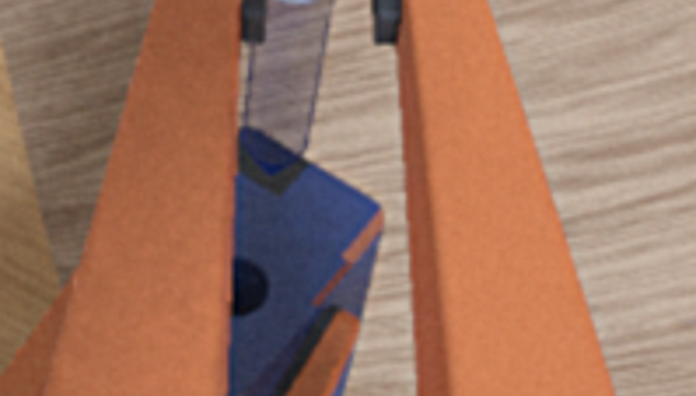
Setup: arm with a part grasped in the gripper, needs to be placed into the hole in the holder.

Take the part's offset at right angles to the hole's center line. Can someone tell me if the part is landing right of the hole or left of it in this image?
It's landing right of it.
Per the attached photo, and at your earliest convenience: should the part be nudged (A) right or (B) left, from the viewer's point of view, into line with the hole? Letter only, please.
B
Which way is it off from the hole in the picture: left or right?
Right
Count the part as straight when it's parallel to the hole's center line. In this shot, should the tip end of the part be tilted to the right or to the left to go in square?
It should be tilted to the right.
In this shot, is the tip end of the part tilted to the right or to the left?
It's tilted to the left.
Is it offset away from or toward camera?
Away
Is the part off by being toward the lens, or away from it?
Away from the lens, 12 mm.
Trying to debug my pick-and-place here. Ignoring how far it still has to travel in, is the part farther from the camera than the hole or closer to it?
Farther
